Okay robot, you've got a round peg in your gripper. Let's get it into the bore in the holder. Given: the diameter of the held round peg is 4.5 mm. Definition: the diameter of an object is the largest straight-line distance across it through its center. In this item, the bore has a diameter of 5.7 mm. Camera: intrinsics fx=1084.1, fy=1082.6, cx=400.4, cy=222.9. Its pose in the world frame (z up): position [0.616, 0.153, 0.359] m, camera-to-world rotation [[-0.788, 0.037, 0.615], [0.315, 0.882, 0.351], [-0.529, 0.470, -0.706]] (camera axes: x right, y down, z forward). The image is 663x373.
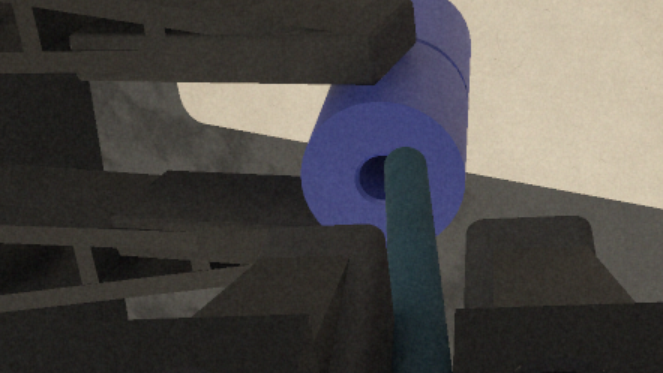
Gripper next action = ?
Swing the round peg's rear end 6 degrees to the left, pivoting on its tip. Move the round peg 2 mm to the left and 6 mm away from the viewer. Then slide it straight in.
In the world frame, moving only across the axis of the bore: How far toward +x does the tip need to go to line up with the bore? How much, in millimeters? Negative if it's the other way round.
+5
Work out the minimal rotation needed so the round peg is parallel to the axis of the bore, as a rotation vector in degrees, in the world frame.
[2, 5, 1]
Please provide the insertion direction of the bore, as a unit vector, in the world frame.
[0.48, -0.05, -0.88]
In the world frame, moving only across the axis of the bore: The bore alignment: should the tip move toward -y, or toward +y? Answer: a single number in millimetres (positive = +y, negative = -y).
+5
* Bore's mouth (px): [382, 179]
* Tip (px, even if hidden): [405, 164]
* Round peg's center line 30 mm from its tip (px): [417, 312]
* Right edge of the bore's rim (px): [406, 184]
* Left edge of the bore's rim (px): [358, 175]
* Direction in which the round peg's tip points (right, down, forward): [-0.03, -0.45, 0.89]
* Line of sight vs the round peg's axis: 24 degrees
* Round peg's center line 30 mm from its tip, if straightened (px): [380, 308]
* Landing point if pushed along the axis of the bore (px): [410, 132]
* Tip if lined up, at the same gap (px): [375, 214]
